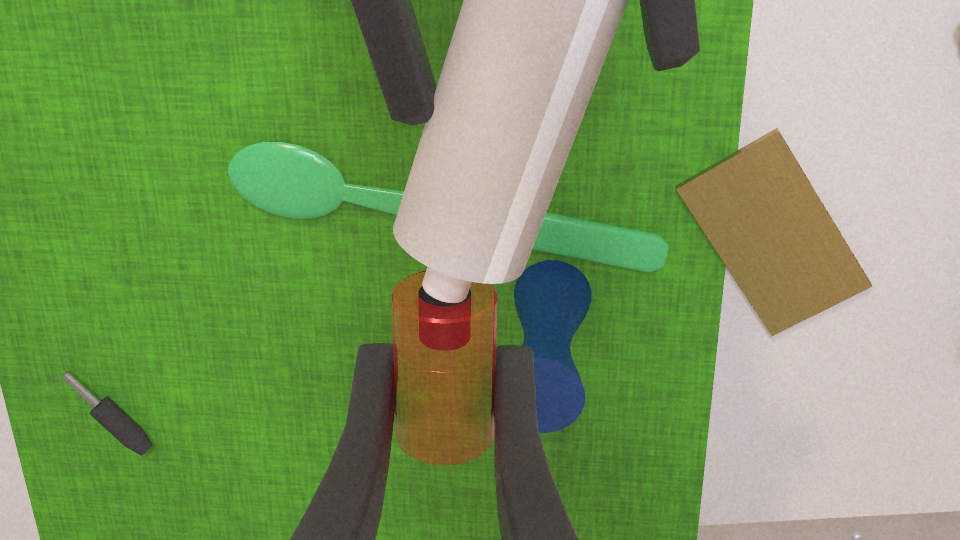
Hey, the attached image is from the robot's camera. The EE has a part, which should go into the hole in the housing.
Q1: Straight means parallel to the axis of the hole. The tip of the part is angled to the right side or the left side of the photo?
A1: It is angled to the left side.

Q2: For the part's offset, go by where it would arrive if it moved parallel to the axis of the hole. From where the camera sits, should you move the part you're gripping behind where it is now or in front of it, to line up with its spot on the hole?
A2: Behind
